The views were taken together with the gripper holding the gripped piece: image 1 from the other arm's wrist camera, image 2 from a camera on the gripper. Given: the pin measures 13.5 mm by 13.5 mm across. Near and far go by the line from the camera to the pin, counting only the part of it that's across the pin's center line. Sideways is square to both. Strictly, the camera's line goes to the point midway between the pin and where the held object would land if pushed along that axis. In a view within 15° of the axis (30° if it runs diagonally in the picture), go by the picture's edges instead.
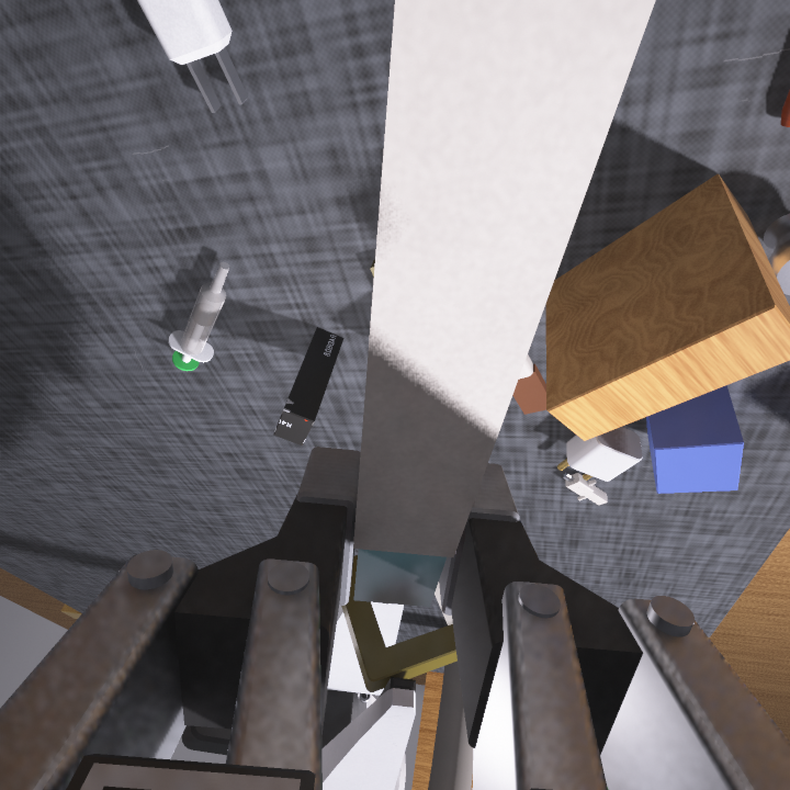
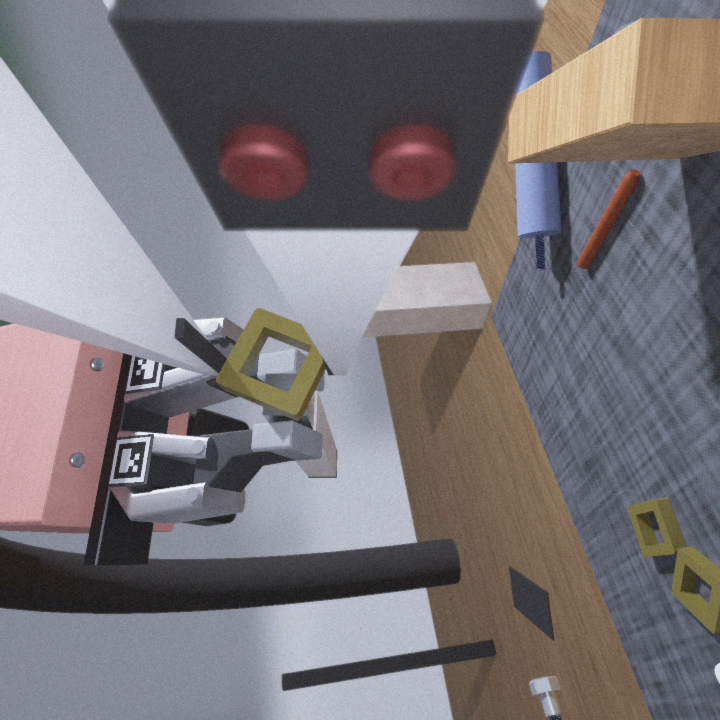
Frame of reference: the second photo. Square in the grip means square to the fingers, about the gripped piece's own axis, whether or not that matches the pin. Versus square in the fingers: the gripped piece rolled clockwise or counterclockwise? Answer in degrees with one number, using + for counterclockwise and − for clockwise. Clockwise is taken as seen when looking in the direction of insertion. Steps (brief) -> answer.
Across its leading end, its midline runs from (260, 405) to (298, 331)
Square in the fingers, that would run from (276, 409) to (282, 328)
So it's rolled about 23° clockwise
=> -23
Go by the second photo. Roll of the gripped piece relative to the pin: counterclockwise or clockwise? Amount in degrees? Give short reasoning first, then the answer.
Across its leading end, its midline runs from (260, 405) to (298, 331)
Matched to the pin, that would run from (276, 409) to (282, 328)
So it's rolled about 23° clockwise
=> 23° clockwise
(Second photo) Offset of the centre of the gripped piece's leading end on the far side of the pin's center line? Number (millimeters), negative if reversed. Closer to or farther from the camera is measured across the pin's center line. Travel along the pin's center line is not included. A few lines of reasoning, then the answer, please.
The second photo: leading end at (279, 367), pin at (285, 394)
The first photo: leading end at (408, 598), pin at (393, 568)
Let g be the gap along the axis, d the offset away from the second photo's camera, and s the offset to the right in the second photo
s ≈ 2.0 mm
In the second photo it looks 7.6 mm out along the axis: 0.34 g + 0.94 d - 0.02 s = 7.6
In the first photo it looks 5.1 mm out along the axis: 0.46 g + 0.32 d - 0.83 s = 5.1
Solving: g = 12.1 mm, d = 3.8 mm
=> 3.8
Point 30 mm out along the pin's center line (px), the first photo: (381, 630)
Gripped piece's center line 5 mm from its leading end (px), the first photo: (406, 608)
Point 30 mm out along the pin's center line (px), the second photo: (266, 358)
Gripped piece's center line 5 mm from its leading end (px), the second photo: (276, 361)
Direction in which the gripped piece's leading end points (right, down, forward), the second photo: [0.00, 0.36, 0.93]
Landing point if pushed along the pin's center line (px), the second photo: (286, 381)
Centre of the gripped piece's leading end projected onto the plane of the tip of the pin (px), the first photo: (416, 570)
